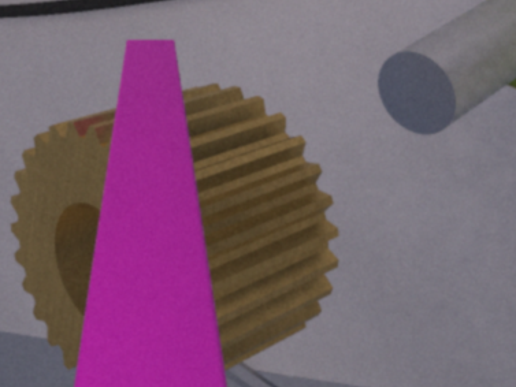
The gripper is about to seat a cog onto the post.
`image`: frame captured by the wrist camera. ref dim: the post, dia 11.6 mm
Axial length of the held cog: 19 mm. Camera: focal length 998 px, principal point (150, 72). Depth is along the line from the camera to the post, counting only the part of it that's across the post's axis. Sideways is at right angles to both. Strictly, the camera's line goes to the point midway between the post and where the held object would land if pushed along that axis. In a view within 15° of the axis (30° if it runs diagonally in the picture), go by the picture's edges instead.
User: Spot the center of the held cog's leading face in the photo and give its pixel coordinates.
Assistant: (234, 211)

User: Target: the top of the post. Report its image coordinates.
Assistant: (415, 93)

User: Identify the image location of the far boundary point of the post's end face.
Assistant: (387, 111)

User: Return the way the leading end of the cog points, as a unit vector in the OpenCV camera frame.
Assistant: [0.75, -0.18, 0.64]

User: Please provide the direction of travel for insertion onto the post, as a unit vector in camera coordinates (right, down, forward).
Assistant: [0.71, -0.34, 0.61]

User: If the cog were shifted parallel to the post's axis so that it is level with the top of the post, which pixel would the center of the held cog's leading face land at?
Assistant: (416, 93)

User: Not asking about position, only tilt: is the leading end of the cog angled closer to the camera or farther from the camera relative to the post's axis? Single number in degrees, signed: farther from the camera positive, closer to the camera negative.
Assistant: 5

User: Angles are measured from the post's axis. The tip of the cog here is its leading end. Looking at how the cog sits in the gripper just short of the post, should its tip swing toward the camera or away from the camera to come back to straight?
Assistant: Its tip should swing 5° toward the camera.

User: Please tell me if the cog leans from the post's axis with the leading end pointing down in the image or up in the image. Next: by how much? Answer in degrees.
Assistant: 8° down

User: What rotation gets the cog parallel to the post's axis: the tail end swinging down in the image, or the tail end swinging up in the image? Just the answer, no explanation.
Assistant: down

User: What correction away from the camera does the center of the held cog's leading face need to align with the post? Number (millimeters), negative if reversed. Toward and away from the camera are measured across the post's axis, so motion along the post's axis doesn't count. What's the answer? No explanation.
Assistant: 0
